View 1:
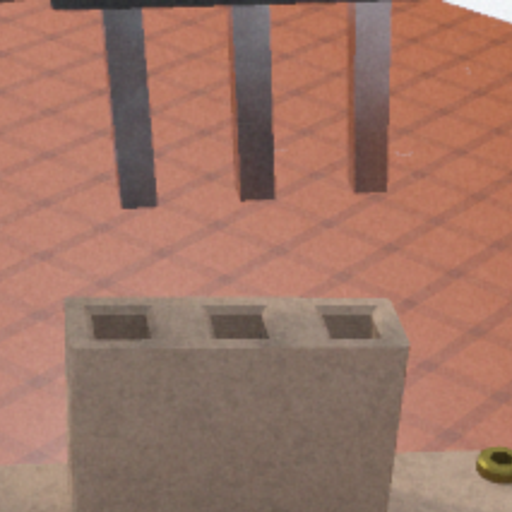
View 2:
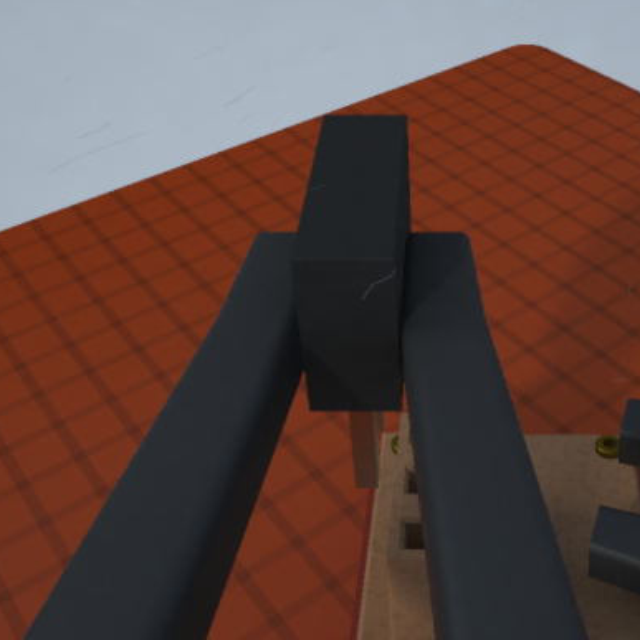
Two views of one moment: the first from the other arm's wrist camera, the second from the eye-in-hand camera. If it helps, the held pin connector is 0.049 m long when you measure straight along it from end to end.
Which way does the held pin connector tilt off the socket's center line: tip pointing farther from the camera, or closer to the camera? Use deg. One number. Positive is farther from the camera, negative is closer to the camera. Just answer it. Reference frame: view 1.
1

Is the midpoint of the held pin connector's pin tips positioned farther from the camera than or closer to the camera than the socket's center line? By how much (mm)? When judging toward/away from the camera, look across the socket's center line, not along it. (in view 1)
8.9 mm farther

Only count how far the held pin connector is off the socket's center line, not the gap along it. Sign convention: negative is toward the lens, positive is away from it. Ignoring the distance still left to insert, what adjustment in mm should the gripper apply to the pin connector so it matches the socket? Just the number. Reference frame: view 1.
-8.9

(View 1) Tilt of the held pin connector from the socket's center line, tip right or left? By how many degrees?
5 deg right

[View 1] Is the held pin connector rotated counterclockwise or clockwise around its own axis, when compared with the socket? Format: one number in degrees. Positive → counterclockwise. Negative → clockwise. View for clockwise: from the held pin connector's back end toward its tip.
1
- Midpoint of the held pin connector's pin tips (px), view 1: (254, 192)
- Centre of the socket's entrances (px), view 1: (239, 322)
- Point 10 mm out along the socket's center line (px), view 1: (245, 234)
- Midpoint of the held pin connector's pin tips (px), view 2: (373, 423)
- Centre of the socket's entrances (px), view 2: (424, 479)
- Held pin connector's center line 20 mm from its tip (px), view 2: (366, 335)
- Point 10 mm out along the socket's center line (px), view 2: (423, 435)
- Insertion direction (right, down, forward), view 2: [0.00, 0.86, 0.51]
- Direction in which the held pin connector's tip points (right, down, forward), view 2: [0.00, 0.81, 0.59]
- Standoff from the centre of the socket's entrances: 10.5 mm
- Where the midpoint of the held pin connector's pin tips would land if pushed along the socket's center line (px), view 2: (376, 469)
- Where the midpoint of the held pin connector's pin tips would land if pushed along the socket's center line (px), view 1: (249, 282)

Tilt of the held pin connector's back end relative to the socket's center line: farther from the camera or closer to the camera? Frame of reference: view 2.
Closer

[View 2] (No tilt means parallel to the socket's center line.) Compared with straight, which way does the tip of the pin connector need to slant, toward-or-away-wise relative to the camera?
Toward the camera
